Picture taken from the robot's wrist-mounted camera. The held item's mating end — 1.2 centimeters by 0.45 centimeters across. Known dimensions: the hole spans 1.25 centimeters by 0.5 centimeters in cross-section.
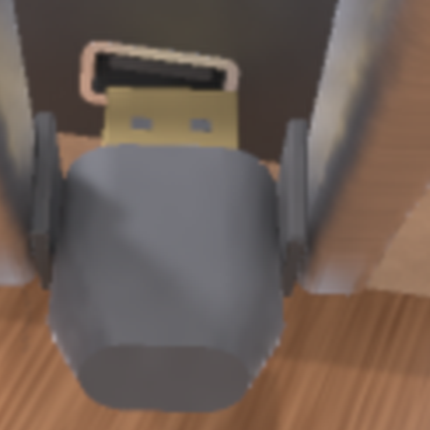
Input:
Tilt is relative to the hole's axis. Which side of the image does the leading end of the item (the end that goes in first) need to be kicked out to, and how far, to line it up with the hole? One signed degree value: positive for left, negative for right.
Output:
-3°
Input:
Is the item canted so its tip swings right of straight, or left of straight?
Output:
Left
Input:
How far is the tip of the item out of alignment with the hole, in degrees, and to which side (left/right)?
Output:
3 degrees, left
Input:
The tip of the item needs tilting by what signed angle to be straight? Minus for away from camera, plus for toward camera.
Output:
+2°
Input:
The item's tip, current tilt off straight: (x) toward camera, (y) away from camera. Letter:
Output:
y
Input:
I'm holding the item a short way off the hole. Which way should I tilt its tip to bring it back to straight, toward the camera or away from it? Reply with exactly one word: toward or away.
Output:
toward
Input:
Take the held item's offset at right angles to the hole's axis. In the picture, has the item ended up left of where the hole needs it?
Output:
No
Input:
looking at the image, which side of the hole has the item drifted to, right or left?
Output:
right
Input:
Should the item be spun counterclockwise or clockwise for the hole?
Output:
Clockwise
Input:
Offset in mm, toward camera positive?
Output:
-0.7 mm
